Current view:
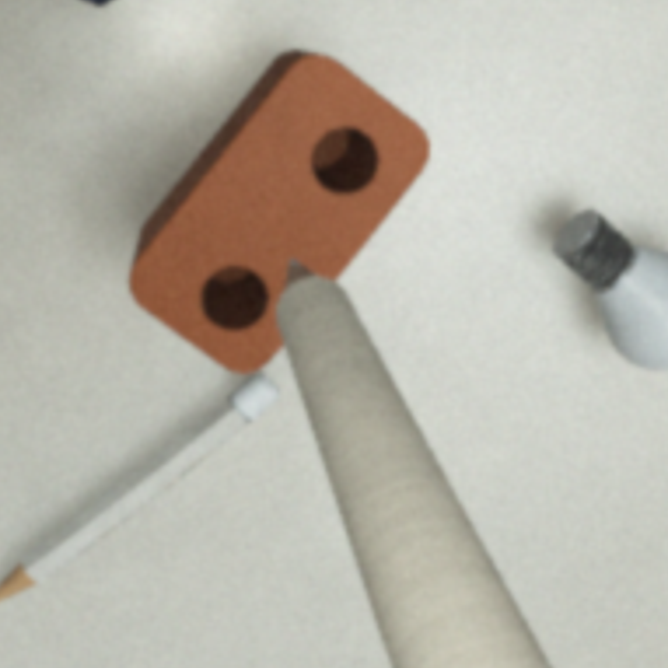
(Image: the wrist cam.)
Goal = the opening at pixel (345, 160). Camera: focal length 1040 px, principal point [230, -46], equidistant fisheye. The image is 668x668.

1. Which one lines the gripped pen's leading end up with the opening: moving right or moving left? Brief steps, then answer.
Leading end at [292, 261], opening at [345, 160]
Gap along the axis ≈ 42.7 mm
Pushed straight in, it lands at [270, 210]
Its miss has a component of 74.6 px left
Scale that way ≈ 5.43 px/mm
Offset = 74.6 / 5.43 = 13.7 mm
Final answer: right
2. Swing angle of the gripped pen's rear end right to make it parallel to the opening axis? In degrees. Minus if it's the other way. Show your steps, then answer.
Leading end at [292, 261]
50 mm back along its center line: [360, 419]
If it were straight, that would be at [341, 374]
The difference has a component of 20.3 px right
At about 10.23 px/mm, that's 20.3 / 10.23 = 2.0 mm
Its rear end leans asin(2.0 / 50) = 2° that way, so its leading end points left
Final answer: -2
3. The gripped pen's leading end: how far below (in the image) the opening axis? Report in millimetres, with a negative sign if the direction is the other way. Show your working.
Leading end at [292, 261], opening at [345, 160]
Gap along the axis ≈ 42.7 mm
Pushed straight in, it lands at [270, 210]
Its miss has a component of 48.5 px down in the image
Scale that way ≈ 5.36 px/mm
Offset = 48.5 / 5.36 = 9.0 mm
Final answer: 9.0
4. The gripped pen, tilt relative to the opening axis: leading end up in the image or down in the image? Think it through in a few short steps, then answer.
Leading end at [292, 261]
50 mm back along its center line: [360, 419]
If it were straight, that would be at [341, 374]
The difference has a component of 47.2 px down in the image
At about 9.42 px/mm, that's 47.2 / 9.42 = 5.0 mm
Its rear end leans asin(5.0 / 50) = 6° that way, so its leading end points up in the image
Final answer: up
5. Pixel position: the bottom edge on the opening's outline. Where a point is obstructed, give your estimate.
[344, 194]
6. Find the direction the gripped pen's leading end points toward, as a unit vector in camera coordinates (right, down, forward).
[-0.08, -0.03, 1.00]
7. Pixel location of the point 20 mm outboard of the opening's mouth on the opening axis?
[362, 176]
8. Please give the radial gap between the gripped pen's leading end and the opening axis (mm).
16.5
